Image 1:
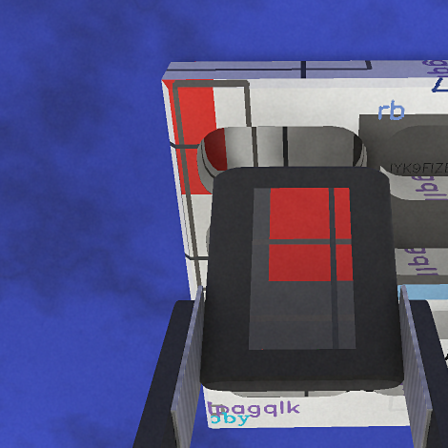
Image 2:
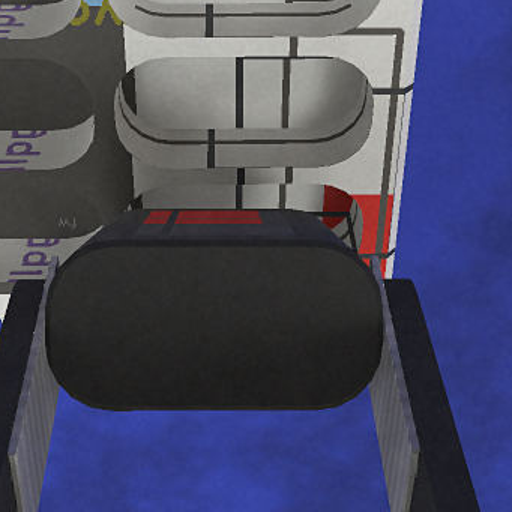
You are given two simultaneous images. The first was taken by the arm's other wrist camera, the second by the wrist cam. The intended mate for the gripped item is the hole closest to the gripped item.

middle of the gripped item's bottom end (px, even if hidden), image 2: (215, 269)
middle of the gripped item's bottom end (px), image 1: (301, 184)
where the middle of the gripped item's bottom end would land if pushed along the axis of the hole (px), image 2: (215, 234)
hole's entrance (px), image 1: (282, 165)
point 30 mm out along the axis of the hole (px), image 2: (249, 384)
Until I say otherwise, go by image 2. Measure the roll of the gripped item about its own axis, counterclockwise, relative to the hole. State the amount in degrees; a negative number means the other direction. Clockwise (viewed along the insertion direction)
-0.6
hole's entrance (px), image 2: (243, 233)
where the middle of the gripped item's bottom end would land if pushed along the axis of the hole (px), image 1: (301, 164)
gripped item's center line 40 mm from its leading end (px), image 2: (214, 325)
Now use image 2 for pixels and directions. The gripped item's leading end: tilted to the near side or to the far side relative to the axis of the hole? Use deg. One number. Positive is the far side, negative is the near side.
33.6
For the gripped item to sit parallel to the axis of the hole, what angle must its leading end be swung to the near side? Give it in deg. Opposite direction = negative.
33.6
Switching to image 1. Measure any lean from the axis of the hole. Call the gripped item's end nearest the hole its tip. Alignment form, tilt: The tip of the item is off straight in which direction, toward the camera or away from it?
The tip is off straight by 33.6° toward the camera.
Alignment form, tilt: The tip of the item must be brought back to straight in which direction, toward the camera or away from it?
The tip must be brought back 33.6° away from the camera.
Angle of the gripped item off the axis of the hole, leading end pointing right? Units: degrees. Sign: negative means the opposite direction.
-1.4
